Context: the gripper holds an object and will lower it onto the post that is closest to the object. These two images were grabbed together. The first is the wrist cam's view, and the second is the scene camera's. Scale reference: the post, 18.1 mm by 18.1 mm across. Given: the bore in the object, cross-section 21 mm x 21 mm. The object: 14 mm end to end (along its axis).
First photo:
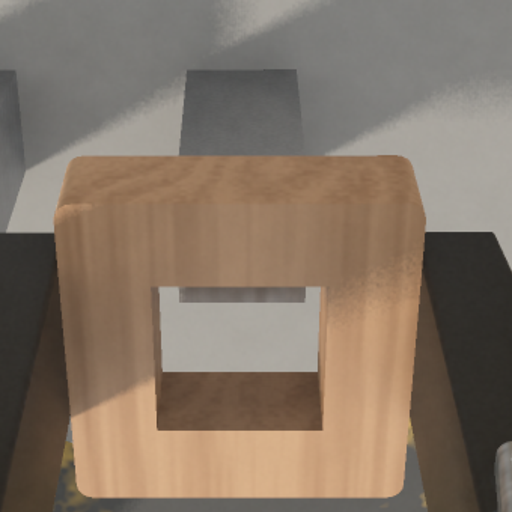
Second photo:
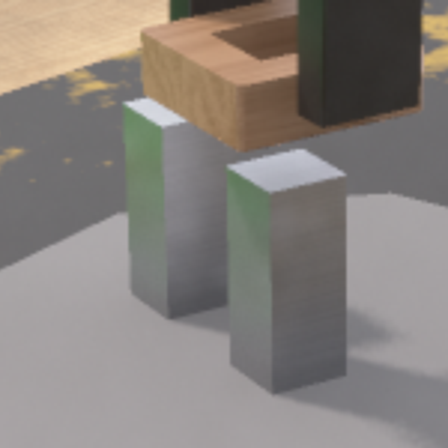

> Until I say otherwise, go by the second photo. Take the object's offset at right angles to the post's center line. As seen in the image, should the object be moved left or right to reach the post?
Right
